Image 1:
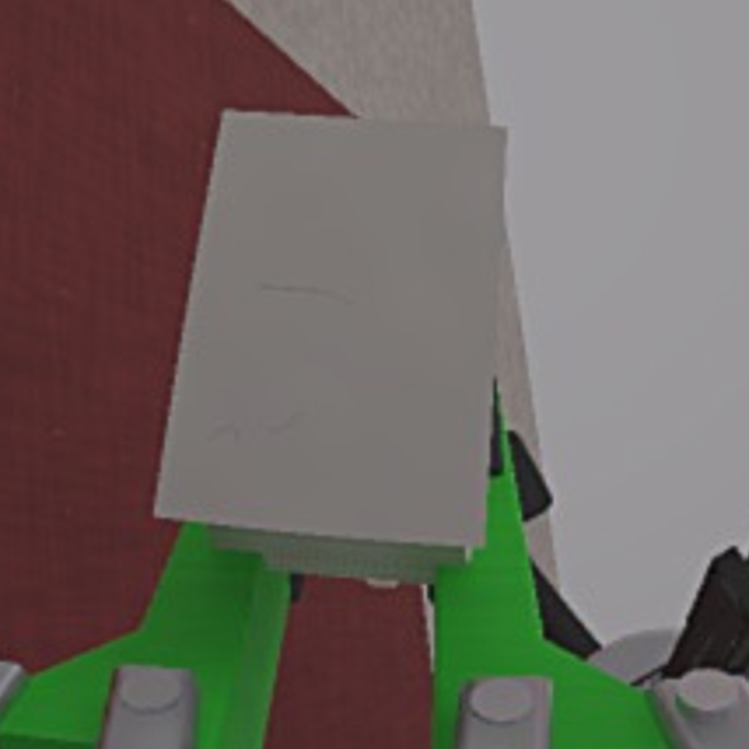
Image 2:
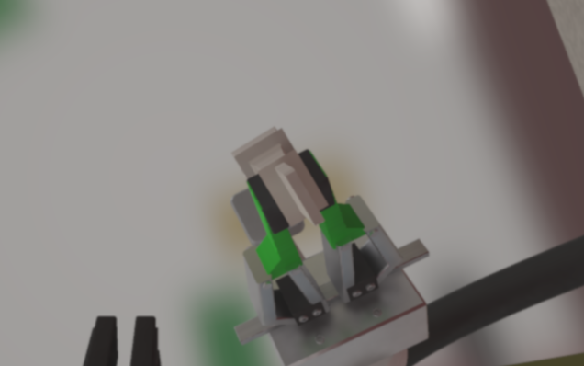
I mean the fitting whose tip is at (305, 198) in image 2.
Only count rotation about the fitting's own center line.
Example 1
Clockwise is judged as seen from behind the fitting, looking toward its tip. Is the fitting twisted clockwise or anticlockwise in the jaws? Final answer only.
clockwise
